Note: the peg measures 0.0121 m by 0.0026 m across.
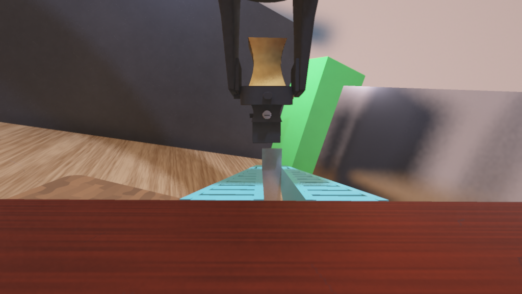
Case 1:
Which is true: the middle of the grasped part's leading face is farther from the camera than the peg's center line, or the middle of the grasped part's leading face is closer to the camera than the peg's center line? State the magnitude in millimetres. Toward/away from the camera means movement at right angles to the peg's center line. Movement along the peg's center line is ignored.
Can't tell exactly from this view: somewhere between 10.0 mm closer and 5.0 mm farther. I'd look again from closer, or from another side.
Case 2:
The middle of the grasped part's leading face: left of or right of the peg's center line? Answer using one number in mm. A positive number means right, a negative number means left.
-3.5
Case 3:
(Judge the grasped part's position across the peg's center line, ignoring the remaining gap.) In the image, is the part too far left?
Yes
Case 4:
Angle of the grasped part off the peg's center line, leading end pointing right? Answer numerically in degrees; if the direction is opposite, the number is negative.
1
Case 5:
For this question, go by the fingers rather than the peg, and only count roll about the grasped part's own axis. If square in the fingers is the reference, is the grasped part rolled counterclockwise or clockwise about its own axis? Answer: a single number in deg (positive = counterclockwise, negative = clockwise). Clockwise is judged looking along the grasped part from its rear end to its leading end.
2
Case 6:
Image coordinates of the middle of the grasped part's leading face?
(266, 142)
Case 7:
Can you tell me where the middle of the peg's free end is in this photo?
(271, 148)
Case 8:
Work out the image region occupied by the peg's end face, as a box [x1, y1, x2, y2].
[262, 147, 282, 148]
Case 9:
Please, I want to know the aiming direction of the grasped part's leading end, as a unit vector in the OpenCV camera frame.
[0.00, 0.98, 0.19]
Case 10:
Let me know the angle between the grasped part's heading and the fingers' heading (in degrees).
8°
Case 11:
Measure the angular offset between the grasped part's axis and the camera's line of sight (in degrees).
81°
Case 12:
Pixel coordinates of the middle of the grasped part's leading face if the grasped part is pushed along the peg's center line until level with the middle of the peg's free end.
(266, 149)
